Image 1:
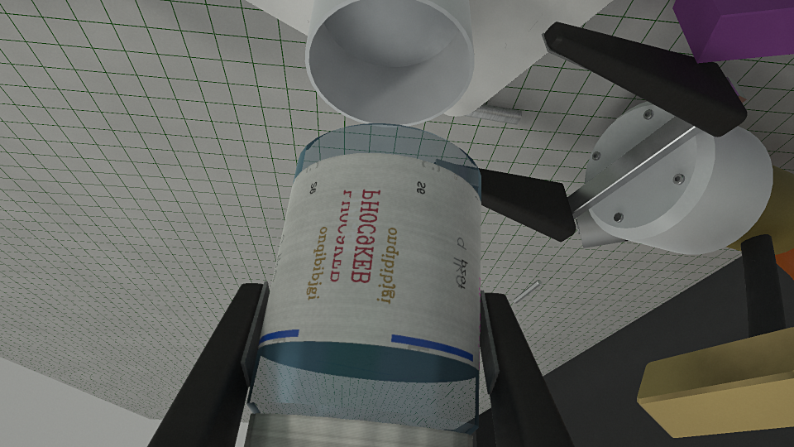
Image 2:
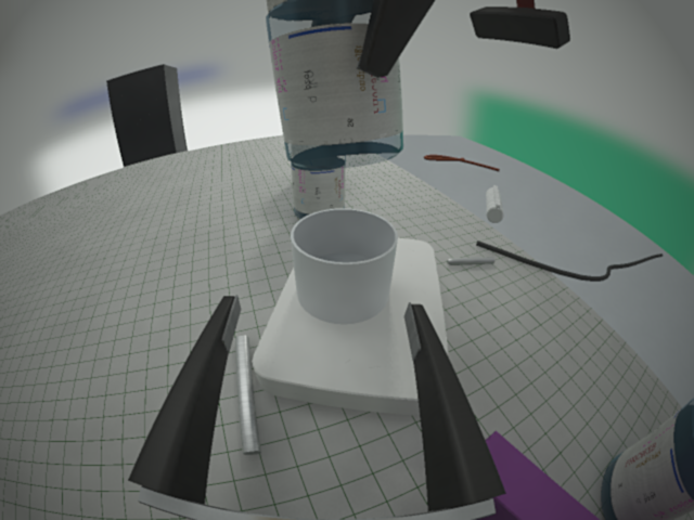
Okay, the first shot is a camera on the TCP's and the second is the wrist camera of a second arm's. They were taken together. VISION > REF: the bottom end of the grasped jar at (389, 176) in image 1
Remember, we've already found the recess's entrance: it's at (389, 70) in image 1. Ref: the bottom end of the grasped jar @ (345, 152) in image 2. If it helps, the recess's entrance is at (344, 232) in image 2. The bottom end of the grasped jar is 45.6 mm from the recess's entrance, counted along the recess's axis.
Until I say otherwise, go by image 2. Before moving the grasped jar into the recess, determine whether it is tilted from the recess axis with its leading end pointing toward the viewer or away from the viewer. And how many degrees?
1° toward

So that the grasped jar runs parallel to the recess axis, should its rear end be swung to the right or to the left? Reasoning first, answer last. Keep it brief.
Leading end at (345, 152)
50 mm back along its center line: (334, 49)
If it were straight, that would be at (346, 48)
The difference has a component of 12.2 px to the left
At about 2.3 px/mm, that's 12.2 / 2.3 = 5.3 mm
Its rear end leans asin(5.3 / 50) = 6° that way, so its leading end points to the right
So: Right

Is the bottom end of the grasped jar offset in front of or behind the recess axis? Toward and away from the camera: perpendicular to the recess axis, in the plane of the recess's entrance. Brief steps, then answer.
Image 2: leading end at (345, 152), recess at (344, 232)
Image 1: leading end at (389, 176), recess at (389, 70)
Let g be the gap along the axis, d the offset away from image 2's camera, and s the offset to the right in image 2
s ≈ -0.3 mm
In image 2 it looks 38.4 mm out along the axis: 0.86 g + 0.51 d = 38.4
In image 1 it looks 1.3 mm across the axis (right is positive): -0.9 d + 0.44 s = 1.3
Solving: g = 45.6 mm, d = -1.6 mm
So: In front

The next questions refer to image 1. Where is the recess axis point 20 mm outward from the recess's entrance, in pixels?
(388, 111)

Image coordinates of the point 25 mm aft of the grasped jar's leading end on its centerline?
(381, 251)

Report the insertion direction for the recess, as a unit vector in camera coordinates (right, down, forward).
[0.02, -0.86, 0.51]

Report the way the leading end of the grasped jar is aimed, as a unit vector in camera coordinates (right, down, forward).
[0.09, -0.90, 0.43]

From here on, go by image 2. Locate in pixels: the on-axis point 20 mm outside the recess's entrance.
(345, 199)

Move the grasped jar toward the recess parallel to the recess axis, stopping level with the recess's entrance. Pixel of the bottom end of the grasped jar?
(343, 233)

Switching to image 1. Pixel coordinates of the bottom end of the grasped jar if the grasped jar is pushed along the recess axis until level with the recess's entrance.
(393, 72)

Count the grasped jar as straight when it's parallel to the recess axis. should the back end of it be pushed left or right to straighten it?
right
